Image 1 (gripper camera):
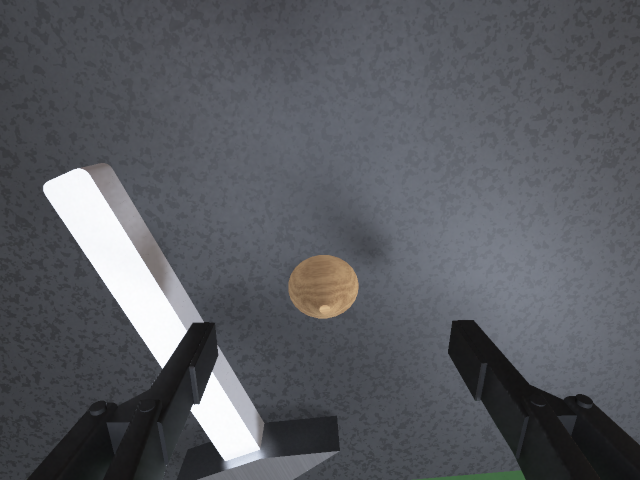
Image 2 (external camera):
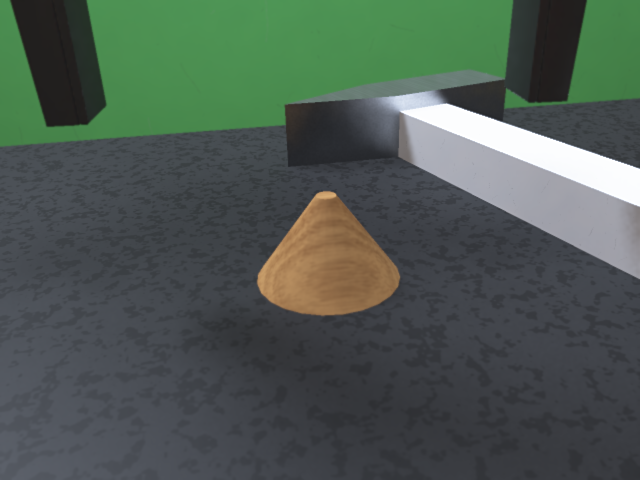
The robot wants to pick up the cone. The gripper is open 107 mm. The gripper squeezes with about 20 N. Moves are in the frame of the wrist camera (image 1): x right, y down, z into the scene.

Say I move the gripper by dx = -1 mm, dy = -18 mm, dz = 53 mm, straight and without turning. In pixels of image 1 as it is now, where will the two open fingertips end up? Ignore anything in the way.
(239, 284) and (416, 283)

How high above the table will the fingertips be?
-5 mm

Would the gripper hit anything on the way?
Yes.
